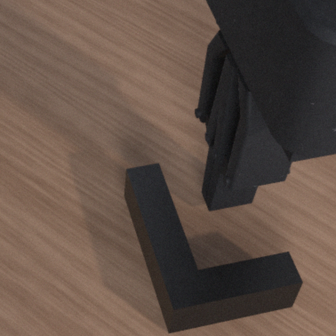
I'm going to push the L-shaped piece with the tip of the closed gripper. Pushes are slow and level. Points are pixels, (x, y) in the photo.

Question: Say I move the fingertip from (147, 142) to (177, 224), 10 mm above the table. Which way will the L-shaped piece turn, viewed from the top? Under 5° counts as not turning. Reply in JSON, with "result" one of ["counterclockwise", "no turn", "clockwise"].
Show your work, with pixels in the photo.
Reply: In the photo, it goes mostly down.
The center of mass is at (192, 260).
The push's line passes through the center of mass.
Pushing down, through the center of mass, slides it with almost no turn.
Answer: {"result": "no turn"}
